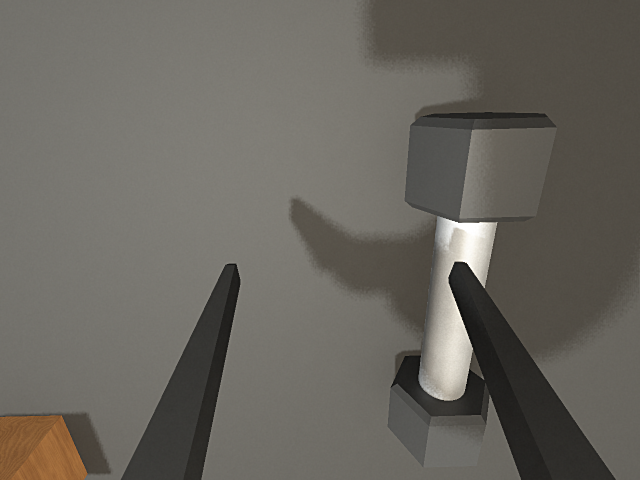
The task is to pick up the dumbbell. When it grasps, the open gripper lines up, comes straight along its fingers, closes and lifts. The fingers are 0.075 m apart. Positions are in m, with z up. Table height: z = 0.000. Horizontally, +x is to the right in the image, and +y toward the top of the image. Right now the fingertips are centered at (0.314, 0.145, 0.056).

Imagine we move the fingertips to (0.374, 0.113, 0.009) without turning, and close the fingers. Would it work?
Yes.
